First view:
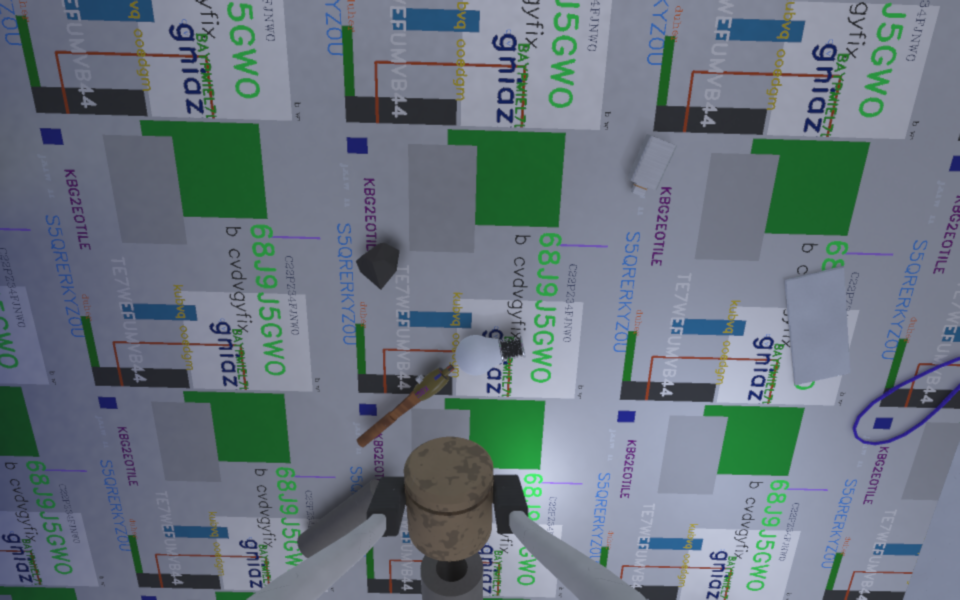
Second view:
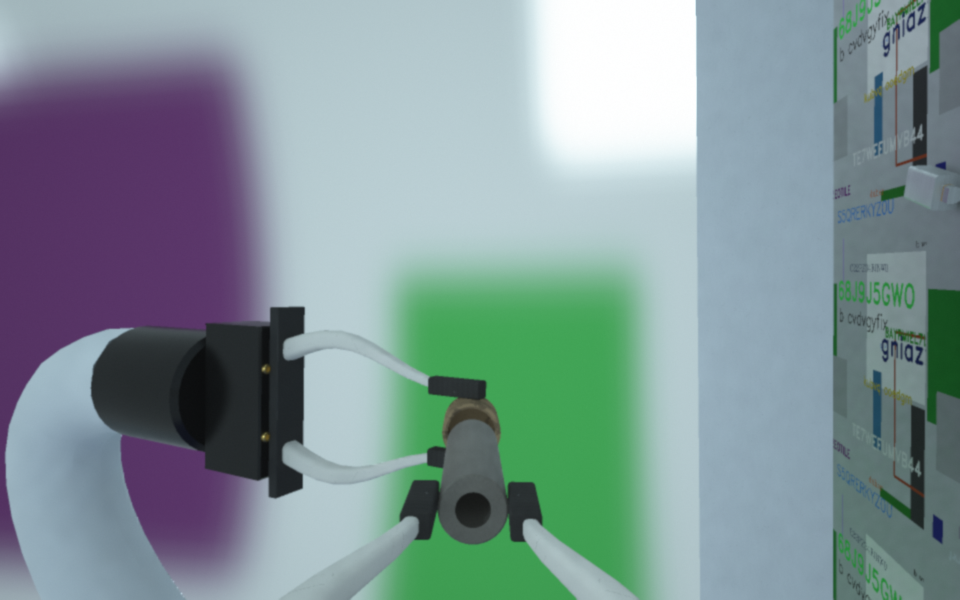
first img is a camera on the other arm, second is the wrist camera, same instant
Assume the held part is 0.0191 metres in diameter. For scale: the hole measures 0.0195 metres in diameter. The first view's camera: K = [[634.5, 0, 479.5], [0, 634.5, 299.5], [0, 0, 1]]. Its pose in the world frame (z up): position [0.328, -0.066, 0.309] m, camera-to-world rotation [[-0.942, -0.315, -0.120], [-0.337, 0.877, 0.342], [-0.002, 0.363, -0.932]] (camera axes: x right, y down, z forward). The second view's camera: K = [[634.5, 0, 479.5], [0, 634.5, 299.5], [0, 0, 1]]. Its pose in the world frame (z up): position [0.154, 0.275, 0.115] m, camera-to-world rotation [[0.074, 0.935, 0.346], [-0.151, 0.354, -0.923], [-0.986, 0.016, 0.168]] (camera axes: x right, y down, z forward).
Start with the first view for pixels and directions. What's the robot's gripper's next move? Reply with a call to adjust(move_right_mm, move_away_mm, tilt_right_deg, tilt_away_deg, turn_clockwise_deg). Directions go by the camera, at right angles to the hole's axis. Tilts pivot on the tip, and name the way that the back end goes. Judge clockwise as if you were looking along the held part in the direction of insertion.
adjust(-0.1, -0.2, 0, 0, 0)
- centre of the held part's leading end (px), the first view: [451, 567]
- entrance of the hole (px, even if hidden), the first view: [450, 524]
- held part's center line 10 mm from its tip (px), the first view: [452, 587]
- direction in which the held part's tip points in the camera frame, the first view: [0.01, -0.85, -0.53]
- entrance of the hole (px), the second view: [471, 432]
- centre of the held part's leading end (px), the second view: [472, 444]
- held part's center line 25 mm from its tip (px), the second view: [472, 463]
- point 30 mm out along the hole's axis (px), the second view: [471, 451]
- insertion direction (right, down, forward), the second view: [-0.02, -0.02, 1.00]
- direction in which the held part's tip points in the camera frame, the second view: [-0.02, -0.02, 1.00]
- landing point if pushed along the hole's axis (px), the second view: [471, 432]
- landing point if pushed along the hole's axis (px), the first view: [450, 524]
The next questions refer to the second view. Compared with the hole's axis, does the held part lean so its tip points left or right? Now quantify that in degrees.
0°
